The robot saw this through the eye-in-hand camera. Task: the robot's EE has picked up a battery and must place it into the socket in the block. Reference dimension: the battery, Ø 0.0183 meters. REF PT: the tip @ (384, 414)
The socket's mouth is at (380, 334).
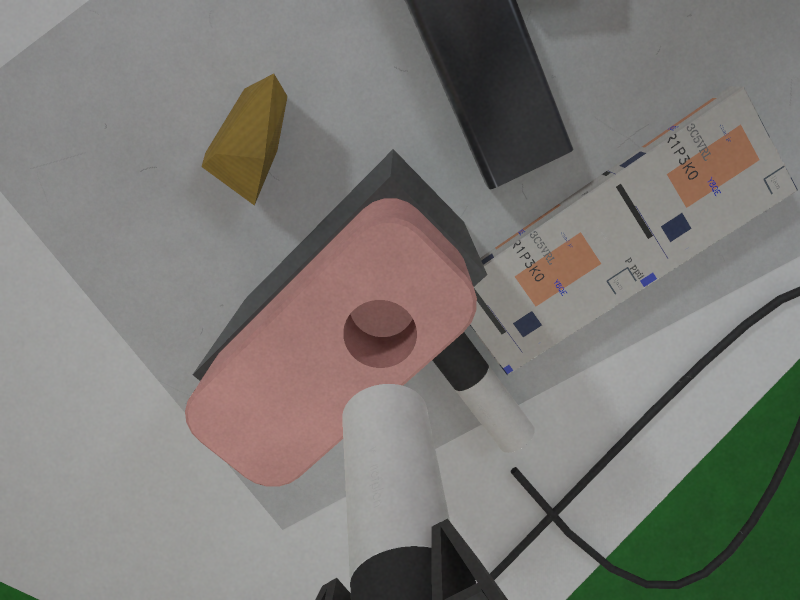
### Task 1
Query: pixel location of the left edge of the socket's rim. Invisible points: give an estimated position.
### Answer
(343, 332)

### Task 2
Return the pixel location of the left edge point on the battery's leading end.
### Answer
(342, 416)

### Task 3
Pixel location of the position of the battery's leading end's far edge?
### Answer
(381, 444)

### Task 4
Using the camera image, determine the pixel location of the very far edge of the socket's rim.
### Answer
(378, 367)

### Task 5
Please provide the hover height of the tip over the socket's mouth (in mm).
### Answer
36

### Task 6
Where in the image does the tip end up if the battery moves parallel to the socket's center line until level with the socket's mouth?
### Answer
(387, 346)

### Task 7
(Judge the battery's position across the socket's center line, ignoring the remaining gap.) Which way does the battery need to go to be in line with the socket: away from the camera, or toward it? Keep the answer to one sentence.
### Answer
It needs to go toward the camera.

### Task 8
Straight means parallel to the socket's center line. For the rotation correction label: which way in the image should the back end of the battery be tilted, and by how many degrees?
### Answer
Left, 7°

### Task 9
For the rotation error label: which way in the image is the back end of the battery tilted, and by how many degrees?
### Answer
Right, 7°

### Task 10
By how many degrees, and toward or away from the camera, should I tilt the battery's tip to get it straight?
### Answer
14 degrees, away from the camera.

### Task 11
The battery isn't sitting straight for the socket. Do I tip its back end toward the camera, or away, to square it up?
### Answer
Toward

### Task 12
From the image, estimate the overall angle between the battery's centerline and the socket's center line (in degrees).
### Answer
16
